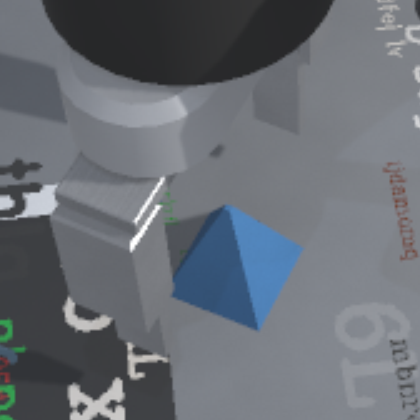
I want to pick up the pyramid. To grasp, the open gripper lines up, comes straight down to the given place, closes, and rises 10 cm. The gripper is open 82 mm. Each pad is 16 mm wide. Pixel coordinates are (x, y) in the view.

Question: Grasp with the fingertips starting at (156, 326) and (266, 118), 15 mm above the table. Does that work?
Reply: Yes
